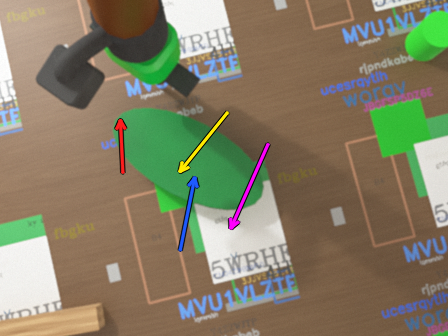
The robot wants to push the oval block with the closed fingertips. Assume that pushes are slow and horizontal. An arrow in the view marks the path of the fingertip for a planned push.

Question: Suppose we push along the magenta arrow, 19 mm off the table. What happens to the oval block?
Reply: It slides, and turns clockwise by about 30° (seen from above).
